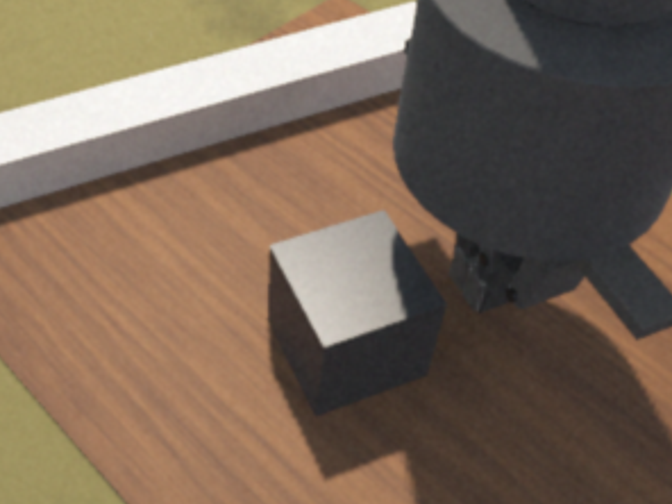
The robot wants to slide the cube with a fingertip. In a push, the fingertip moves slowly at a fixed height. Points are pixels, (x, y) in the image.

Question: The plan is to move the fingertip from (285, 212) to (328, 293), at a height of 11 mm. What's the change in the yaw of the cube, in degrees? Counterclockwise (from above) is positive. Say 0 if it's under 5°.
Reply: 0
